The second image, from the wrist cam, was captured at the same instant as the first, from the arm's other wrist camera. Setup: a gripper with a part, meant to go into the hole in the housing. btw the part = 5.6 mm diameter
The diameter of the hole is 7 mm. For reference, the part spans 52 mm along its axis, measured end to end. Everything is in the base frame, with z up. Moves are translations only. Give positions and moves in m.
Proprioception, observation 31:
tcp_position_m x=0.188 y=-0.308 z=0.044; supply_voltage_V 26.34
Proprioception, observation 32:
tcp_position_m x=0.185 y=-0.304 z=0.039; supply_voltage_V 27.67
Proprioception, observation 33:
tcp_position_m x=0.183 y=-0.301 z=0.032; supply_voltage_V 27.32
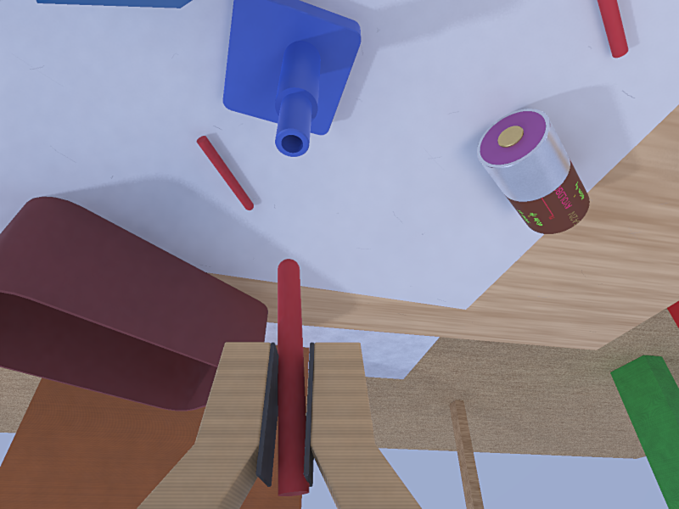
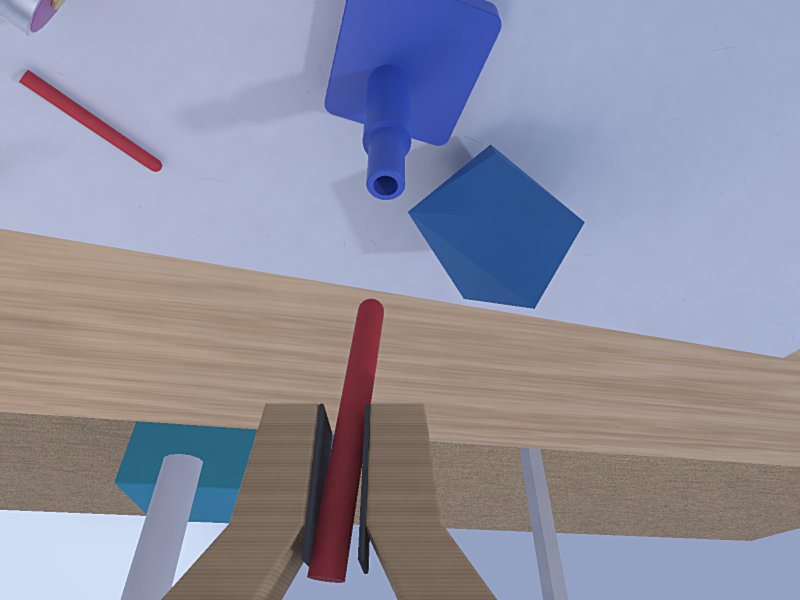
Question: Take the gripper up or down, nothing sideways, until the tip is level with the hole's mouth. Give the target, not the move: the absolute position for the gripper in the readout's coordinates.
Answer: x=0.183 y=-0.301 z=-0.012
